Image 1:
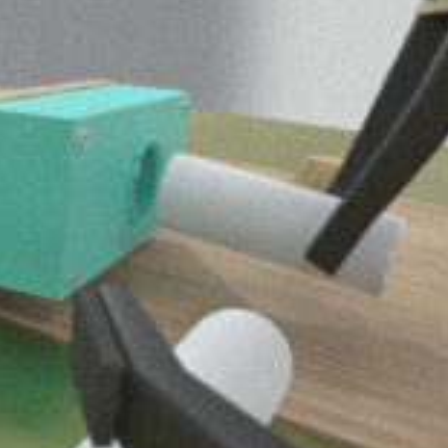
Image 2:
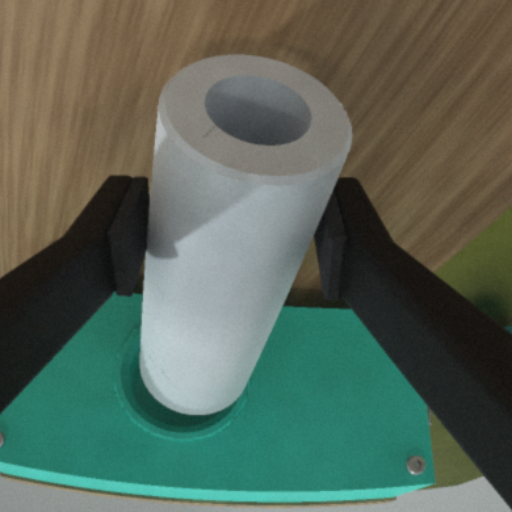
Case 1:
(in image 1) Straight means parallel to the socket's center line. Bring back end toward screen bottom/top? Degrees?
Toward screen top, 6°
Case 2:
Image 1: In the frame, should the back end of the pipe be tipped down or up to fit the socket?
up
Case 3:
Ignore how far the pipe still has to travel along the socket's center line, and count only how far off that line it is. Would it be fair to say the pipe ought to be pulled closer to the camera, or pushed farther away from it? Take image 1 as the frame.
pushed
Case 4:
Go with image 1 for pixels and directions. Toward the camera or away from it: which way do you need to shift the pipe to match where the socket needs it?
Away
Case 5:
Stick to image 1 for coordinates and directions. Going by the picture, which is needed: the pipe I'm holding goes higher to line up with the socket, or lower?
higher
